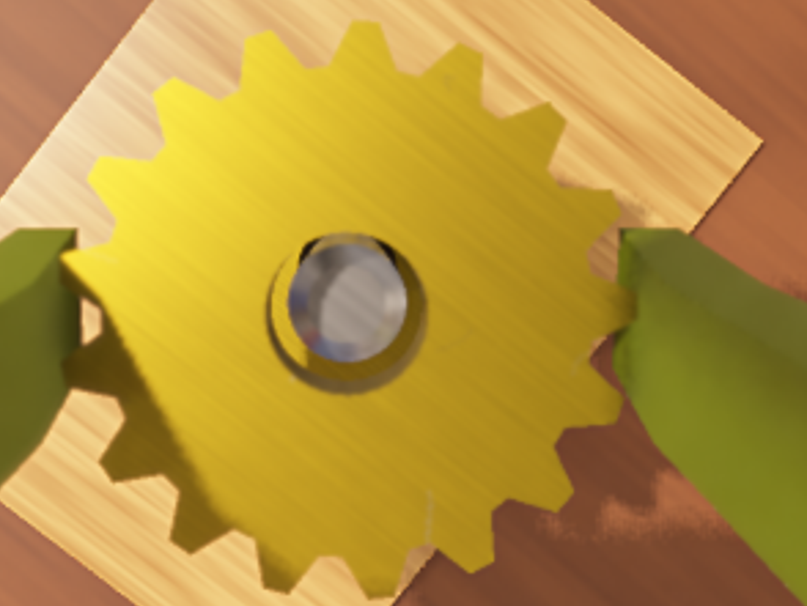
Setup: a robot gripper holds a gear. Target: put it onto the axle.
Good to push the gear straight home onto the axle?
Yes. It's lined up and straight, so push it straight on.
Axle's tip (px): (346,304)
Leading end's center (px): (346,305)
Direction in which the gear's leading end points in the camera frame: [0.00, -0.06, 1.00]
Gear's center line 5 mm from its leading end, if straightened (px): (346,311)
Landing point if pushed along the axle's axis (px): (346,304)
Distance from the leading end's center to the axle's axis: 0.0 mm
